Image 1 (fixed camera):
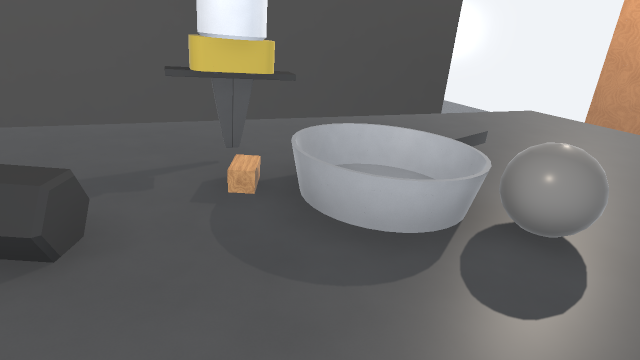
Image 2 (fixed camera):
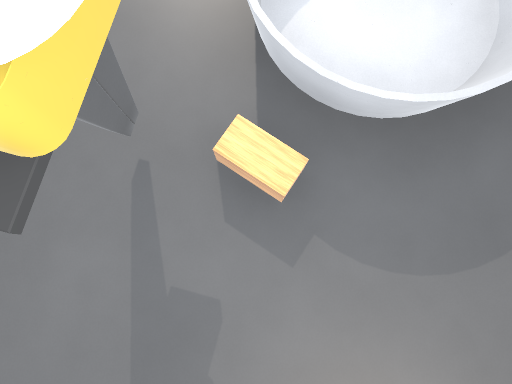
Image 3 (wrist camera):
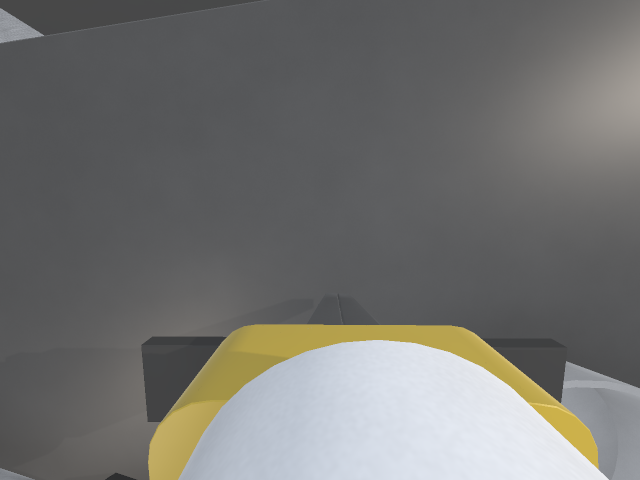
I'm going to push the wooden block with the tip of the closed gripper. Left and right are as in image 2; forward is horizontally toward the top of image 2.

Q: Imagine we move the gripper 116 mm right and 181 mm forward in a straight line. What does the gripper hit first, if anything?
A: The pan
